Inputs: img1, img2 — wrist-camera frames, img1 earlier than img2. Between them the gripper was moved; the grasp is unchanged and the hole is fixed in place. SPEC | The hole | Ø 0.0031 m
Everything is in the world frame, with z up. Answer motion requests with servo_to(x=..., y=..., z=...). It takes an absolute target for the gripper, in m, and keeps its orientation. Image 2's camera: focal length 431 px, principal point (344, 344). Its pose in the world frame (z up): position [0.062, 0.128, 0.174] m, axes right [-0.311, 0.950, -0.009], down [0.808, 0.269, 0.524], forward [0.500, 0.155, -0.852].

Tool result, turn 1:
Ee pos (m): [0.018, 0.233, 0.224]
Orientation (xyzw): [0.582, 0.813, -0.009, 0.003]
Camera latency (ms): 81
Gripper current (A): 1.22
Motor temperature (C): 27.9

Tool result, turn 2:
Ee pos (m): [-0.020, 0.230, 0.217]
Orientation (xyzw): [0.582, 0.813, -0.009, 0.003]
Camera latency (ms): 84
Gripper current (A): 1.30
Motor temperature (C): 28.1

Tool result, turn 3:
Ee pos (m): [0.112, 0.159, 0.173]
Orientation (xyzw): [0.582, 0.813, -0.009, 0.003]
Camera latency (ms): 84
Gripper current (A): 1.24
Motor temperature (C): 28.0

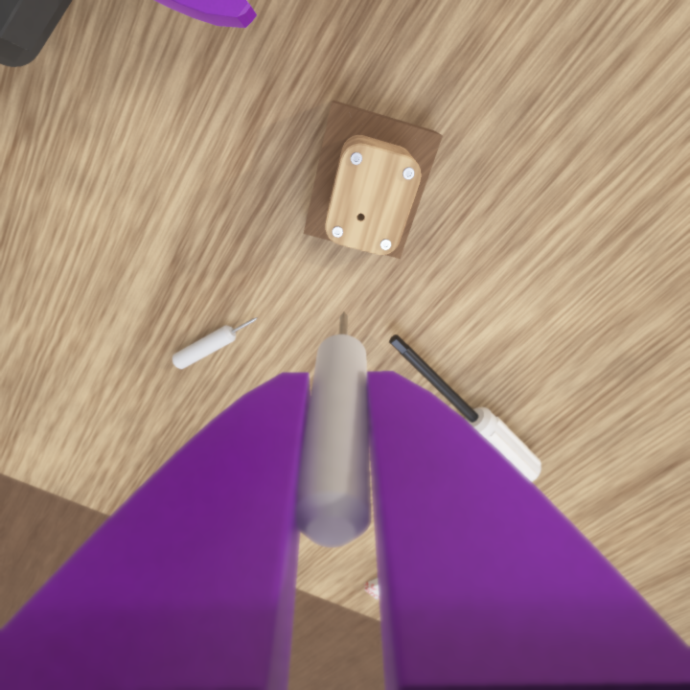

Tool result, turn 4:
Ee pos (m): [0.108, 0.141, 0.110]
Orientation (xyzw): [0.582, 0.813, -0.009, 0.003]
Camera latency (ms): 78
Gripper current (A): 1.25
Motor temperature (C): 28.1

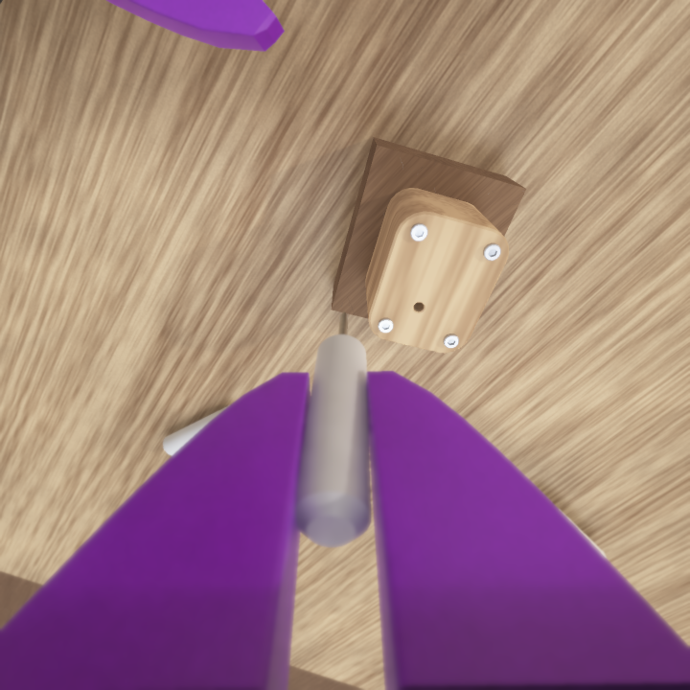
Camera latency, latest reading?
78 ms
